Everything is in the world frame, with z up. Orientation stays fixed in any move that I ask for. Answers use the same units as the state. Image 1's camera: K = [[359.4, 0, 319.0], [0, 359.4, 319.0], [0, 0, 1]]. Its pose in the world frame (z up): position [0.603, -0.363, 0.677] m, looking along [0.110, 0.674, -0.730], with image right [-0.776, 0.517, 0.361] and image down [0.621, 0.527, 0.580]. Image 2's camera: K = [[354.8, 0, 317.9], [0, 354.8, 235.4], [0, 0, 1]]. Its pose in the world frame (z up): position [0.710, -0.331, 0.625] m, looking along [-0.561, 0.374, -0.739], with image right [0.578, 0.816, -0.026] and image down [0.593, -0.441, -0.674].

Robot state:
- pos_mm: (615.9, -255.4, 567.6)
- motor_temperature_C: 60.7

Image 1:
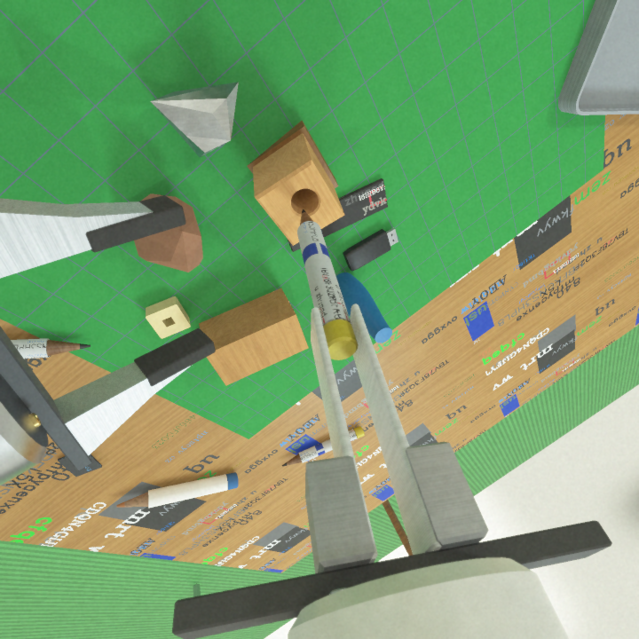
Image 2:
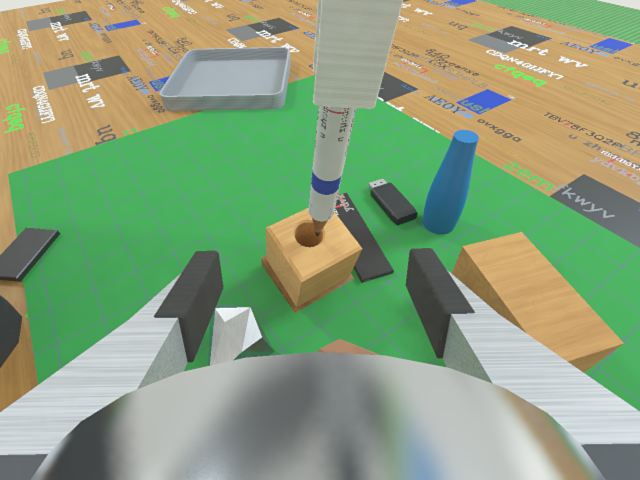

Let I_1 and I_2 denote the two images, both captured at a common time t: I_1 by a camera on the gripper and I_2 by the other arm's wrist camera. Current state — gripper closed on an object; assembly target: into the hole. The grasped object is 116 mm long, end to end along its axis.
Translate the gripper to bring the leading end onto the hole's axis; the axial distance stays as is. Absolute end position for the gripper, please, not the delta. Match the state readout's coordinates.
(612.3, -258.8, 568.5)
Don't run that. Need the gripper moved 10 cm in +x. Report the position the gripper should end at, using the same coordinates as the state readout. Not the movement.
(715.9, -255.4, 567.6)
